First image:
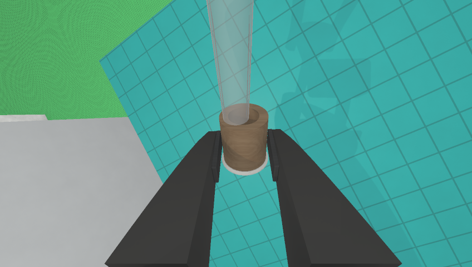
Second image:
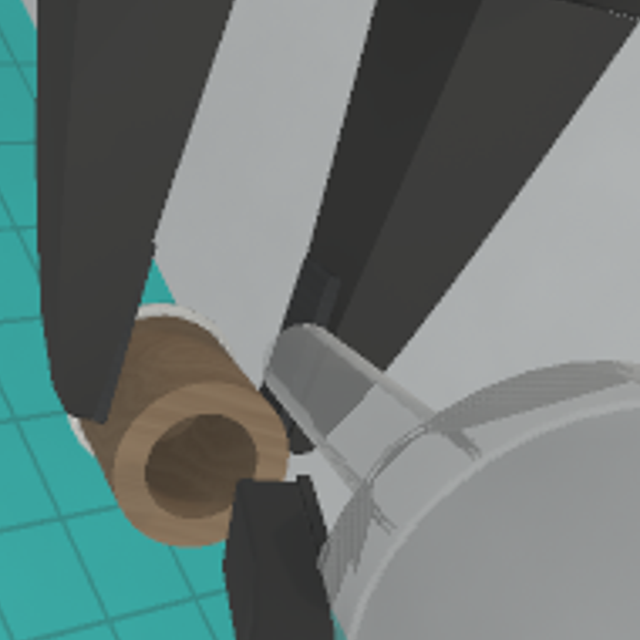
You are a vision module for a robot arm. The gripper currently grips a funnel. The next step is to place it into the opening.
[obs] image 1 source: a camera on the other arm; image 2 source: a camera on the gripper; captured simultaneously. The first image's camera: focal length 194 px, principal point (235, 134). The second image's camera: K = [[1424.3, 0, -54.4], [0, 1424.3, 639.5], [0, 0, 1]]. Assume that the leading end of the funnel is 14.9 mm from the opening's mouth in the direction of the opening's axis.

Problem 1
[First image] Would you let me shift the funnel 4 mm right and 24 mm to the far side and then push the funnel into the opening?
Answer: Yes. It's already straight, so go ahead.
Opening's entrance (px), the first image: (243, 115)
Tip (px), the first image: (235, 117)
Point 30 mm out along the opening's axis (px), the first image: (242, 63)
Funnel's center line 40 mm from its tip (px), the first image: (230, 9)
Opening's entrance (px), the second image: (201, 467)
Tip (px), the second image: (300, 362)
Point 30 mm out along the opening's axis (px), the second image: (256, 554)
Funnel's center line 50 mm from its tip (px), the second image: (443, 501)
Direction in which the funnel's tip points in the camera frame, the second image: [-0.11, -0.48, 0.87]
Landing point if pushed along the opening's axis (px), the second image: (268, 328)
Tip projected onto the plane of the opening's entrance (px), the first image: (237, 143)
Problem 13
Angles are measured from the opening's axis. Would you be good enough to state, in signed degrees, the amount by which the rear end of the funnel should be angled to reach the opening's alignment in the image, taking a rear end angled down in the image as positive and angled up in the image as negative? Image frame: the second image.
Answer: +2°
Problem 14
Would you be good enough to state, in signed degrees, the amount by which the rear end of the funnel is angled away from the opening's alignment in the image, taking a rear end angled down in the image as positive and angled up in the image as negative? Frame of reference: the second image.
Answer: -2°
